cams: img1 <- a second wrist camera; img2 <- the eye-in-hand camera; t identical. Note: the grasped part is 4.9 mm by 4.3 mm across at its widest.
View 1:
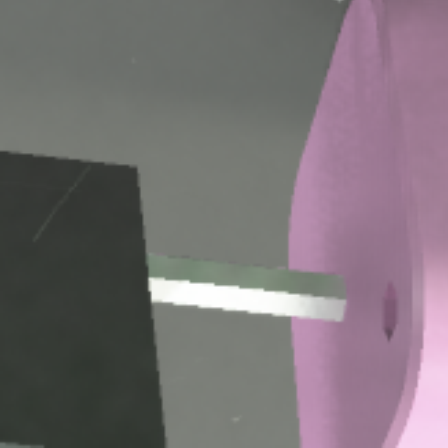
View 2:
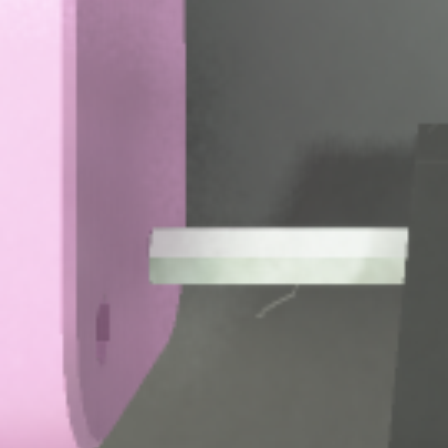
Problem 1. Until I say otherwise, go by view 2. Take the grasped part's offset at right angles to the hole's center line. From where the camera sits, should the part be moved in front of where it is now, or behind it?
in front
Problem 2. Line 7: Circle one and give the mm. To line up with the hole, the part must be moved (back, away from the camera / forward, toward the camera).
Forward, toward the camera, 3.1 mm
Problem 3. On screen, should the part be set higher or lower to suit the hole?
lower
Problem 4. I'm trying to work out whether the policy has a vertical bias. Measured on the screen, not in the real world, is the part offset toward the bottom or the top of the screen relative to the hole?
Top
